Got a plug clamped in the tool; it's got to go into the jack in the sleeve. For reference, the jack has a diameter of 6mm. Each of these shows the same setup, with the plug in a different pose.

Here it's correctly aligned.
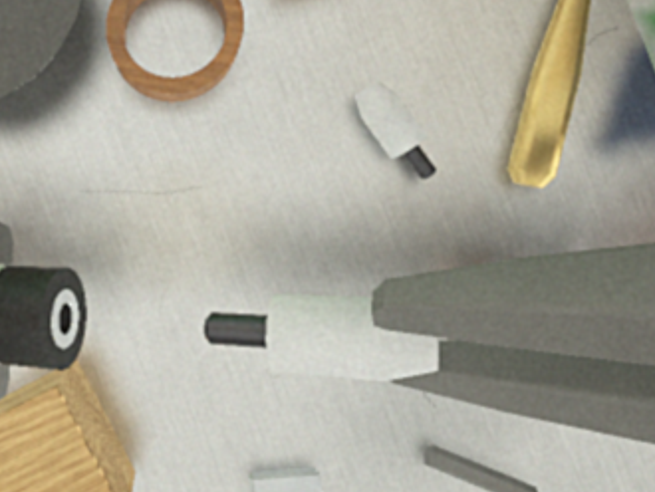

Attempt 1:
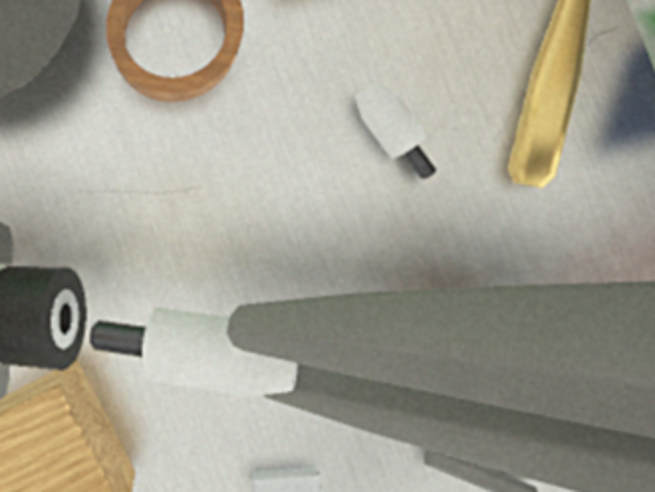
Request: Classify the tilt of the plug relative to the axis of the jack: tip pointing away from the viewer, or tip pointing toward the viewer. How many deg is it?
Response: 5° toward
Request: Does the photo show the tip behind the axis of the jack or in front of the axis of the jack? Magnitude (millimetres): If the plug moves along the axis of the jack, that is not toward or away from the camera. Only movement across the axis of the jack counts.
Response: 2 mm in front
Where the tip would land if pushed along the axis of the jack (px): (59, 331)

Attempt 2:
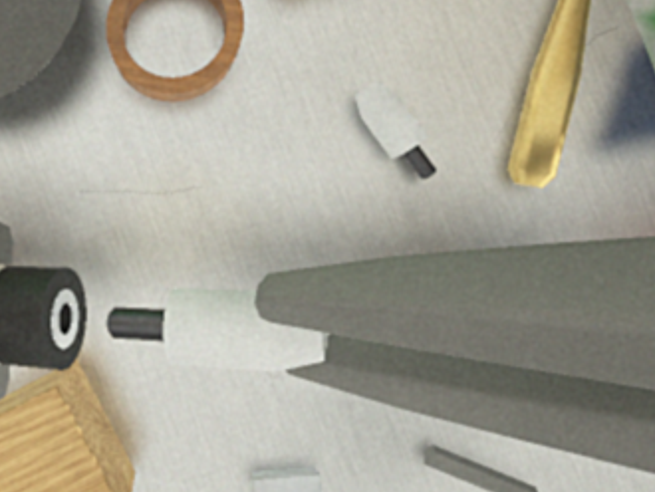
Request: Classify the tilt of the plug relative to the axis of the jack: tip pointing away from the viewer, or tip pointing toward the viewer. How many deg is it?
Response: 4° toward
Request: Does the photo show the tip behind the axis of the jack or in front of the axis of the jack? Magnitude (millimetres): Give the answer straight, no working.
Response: 5 mm in front
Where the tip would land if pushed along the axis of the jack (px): (51, 318)

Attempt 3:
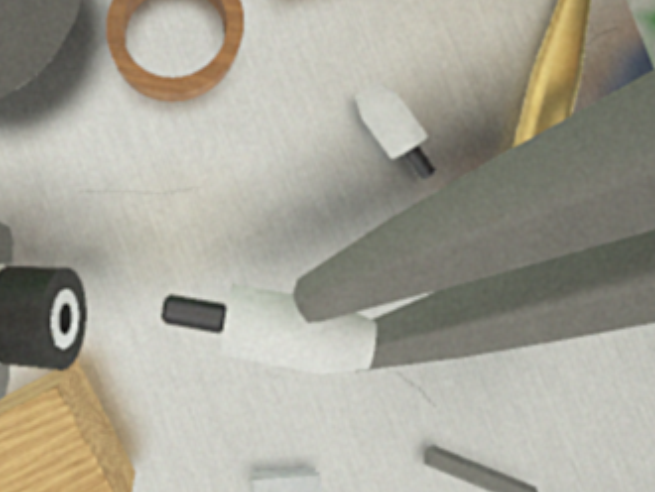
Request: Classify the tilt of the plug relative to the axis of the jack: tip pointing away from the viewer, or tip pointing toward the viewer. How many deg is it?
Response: 13° toward
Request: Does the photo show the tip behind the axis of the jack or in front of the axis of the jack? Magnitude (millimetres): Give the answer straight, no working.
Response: 3 mm behind
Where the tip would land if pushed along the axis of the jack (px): (73, 303)

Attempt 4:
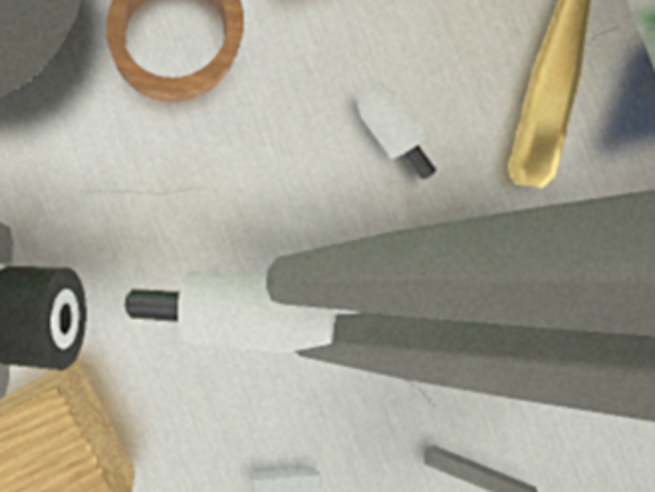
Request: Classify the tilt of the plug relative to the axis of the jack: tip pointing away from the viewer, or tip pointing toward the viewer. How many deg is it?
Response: 2° toward
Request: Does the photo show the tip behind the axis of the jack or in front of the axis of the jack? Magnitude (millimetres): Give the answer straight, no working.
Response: 2 mm behind
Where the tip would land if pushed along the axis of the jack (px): (71, 300)

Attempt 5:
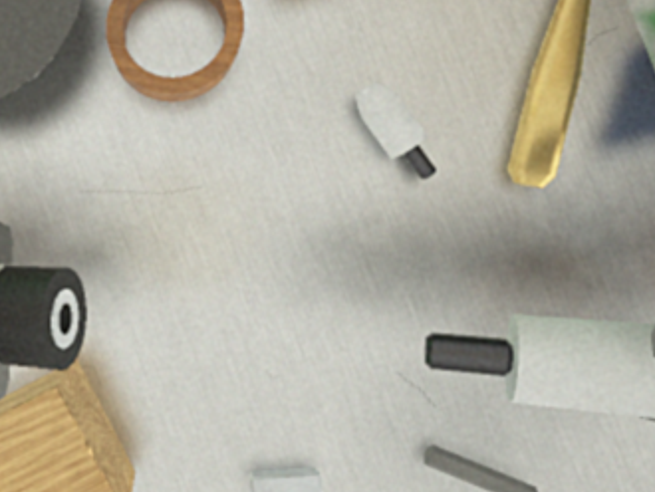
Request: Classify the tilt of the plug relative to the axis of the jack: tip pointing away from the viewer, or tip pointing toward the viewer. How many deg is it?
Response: 4° toward
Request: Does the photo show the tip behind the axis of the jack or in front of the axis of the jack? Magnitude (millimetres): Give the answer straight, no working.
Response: 1 mm behind
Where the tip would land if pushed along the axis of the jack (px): (67, 325)

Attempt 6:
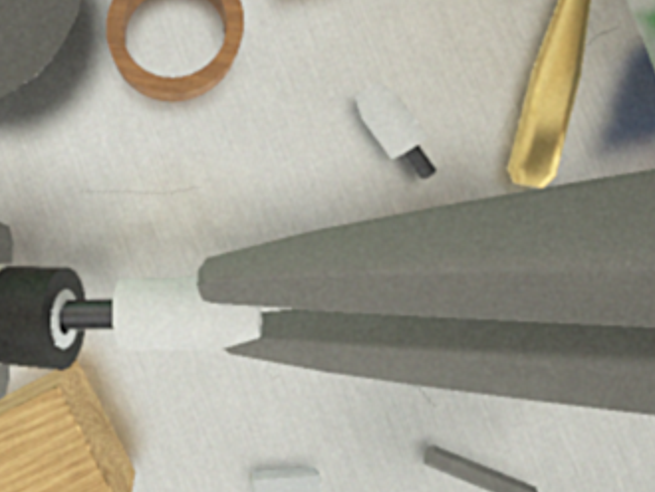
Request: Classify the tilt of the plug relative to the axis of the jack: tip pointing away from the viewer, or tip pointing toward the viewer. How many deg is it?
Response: 7° toward
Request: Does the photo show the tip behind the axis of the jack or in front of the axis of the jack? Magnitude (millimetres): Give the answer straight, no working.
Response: 2 mm in front
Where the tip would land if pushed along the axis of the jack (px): (61, 314)

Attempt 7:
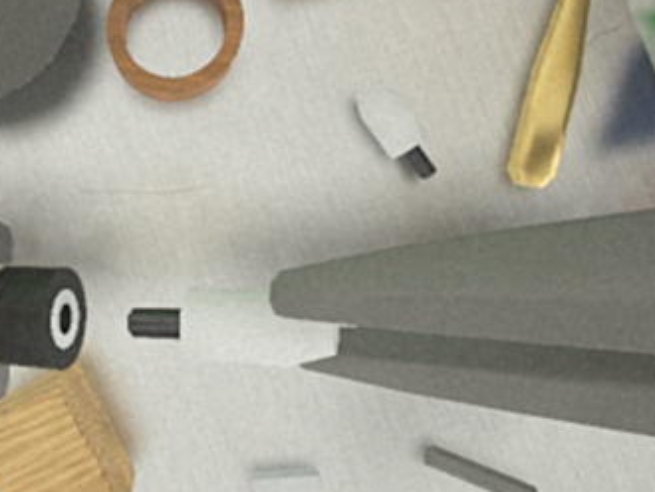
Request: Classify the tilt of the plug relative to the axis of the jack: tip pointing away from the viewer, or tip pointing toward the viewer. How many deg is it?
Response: 1° toward
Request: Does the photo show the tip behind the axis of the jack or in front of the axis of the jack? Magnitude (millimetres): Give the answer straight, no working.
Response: 2 mm behind
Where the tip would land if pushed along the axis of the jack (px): (69, 318)
